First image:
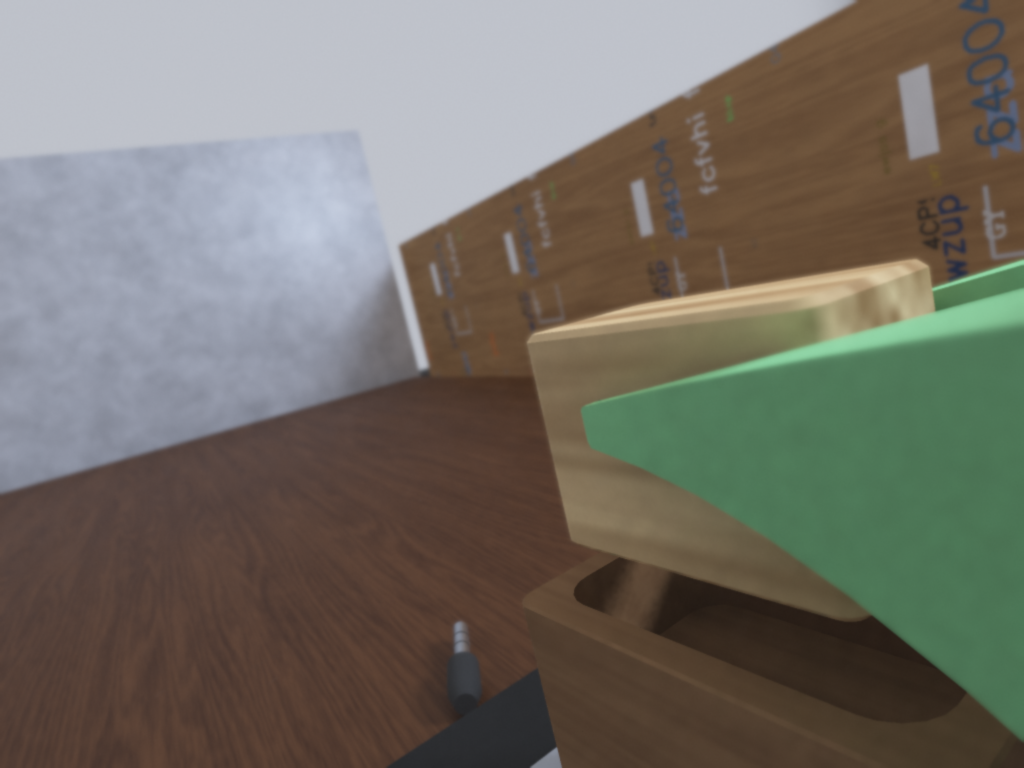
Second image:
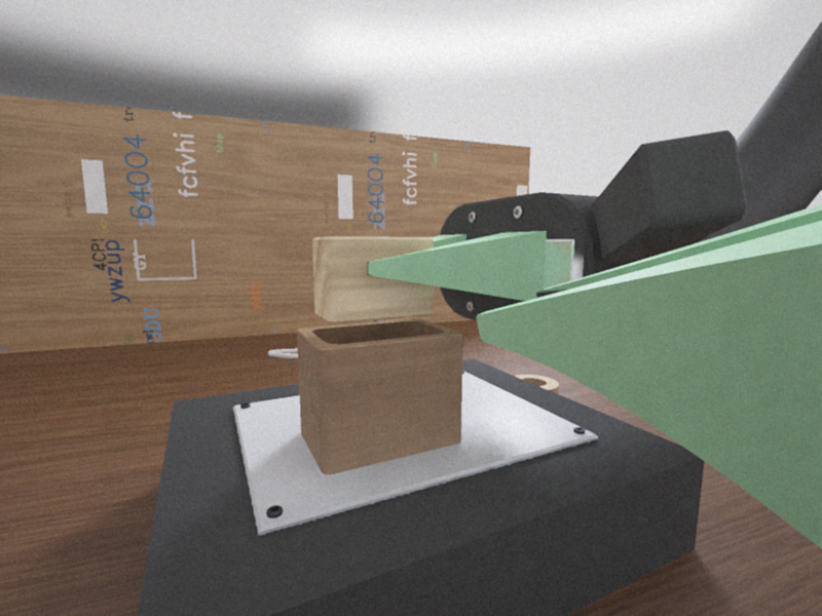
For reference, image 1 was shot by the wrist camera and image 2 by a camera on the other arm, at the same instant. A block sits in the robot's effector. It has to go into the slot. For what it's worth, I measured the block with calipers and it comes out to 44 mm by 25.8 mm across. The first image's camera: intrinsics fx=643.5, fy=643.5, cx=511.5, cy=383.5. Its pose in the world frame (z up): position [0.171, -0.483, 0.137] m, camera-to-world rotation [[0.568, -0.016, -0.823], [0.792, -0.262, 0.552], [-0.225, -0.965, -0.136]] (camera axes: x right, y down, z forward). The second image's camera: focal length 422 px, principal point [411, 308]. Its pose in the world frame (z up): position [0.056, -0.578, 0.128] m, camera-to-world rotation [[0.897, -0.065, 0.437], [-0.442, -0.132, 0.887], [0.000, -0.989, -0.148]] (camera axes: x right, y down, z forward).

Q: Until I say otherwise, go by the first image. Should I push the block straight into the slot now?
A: Yes. It's lined up and straight, so guide it straight in.
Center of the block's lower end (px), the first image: [742, 537]
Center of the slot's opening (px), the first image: [769, 588]
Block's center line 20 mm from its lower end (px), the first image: [715, 391]
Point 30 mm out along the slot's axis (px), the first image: [729, 366]
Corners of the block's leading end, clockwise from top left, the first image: [572, 543], [677, 487], [962, 529], [859, 626]
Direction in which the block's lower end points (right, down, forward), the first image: [0.22, 0.97, 0.13]
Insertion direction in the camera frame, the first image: [0.22, 0.96, 0.14]
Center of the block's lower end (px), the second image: [374, 315]
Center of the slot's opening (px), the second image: [378, 331]
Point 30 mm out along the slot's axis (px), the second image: [377, 259]
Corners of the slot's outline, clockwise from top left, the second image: [308, 329], [414, 320], [450, 332], [329, 345]
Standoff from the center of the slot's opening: 7.1 mm
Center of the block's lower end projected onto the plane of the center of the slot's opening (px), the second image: [374, 331]
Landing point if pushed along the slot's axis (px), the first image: [752, 586]
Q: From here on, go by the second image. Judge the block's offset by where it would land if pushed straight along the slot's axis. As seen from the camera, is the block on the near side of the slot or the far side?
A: near
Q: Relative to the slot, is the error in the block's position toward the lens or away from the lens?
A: Toward the lens
